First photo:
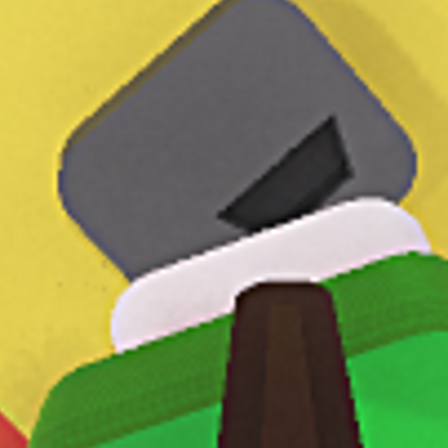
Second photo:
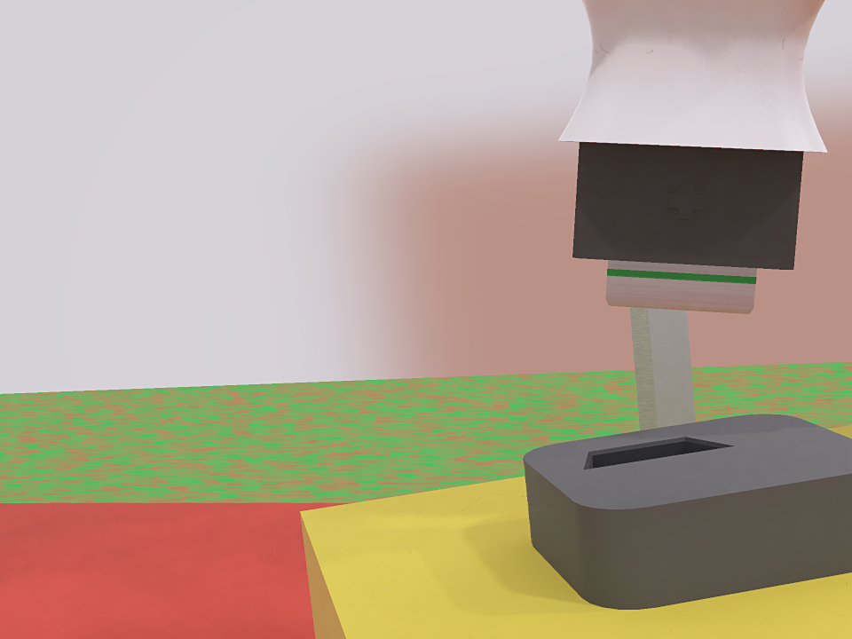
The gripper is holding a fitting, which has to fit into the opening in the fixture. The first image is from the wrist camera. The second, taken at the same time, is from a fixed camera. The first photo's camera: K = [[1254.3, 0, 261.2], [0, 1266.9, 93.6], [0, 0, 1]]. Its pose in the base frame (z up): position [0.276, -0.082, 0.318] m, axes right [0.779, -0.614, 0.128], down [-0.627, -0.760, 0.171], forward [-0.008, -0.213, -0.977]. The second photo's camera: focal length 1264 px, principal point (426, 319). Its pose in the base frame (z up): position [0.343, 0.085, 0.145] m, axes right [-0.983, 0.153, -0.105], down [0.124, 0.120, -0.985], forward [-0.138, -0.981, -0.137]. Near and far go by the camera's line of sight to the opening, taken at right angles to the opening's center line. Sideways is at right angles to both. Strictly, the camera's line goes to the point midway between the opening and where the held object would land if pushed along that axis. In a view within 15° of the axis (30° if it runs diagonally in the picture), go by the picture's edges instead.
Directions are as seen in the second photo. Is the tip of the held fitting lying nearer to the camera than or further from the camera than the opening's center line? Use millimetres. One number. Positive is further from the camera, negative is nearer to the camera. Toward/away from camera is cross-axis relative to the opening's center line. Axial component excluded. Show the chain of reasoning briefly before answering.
The second photo: tip at (677, 306), opening at (648, 450)
The first photo: tip at (282, 257), opening at (294, 187)
Let g be the gap along the axis, d the offset away from the second photo's camera, and s the offset to the right in the second photo
s ≈ 7.9 mm
In the second photo it looks 27.8 mm out along the axis: 0.97 g + 0.25 d = 27.8
In the first photo it looks 9.1 mm out along the axis: 0.29 g + 0.94 d - 0.2 s = 9.1
Solving: g = 28.0 mm, d = 2.7 mm
Answer: 2.7
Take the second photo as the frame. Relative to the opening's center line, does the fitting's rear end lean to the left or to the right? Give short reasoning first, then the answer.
Tip at (677, 306)
50 mm back along its center line: (695, 48)
If it were straight, that would be at (656, 49)
The difference has a component of 38.9 px to the right
At about 5.34 px/mm, that's 38.9 / 5.34 = 7.3 mm
Its rear end leans asin(7.3 / 50) = 8° that way, so its tip points to the left
Answer: Right
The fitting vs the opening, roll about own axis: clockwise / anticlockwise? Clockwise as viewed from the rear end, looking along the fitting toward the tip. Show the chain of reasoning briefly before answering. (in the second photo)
Across its tip, its midline runs from (611, 302) to (744, 310)
Matched to the opening, that would run from (614, 305) to (738, 308)
So it's rolled about 20° clockwise
Answer: Clockwise
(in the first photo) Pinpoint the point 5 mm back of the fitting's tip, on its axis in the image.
(283, 268)
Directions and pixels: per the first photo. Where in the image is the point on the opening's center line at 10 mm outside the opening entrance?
(302, 200)
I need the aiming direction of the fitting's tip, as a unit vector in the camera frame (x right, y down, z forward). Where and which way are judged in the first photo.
[0.00, -0.24, 0.97]
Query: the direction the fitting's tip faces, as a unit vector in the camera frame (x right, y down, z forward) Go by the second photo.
[-0.04, 0.99, 0.14]
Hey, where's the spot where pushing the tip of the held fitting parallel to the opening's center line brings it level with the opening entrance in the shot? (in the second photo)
(688, 444)
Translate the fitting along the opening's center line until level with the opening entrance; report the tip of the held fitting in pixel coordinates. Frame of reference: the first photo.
(262, 215)
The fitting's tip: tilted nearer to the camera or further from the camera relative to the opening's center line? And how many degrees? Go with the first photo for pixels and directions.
0°
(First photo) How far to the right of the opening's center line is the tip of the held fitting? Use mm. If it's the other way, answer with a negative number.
-8.2
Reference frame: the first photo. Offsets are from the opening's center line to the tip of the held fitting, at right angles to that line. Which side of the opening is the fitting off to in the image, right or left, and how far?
Left, 8.2 mm
